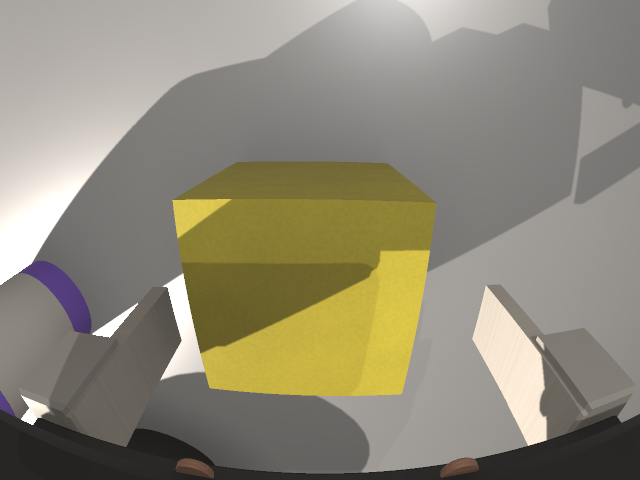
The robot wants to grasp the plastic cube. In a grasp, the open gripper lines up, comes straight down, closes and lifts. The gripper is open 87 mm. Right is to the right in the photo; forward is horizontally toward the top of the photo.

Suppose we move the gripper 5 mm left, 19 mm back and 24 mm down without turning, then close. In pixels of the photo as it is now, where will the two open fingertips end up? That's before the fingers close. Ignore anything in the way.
(198, 321) and (430, 321)

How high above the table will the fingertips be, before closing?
15 mm

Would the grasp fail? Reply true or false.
false
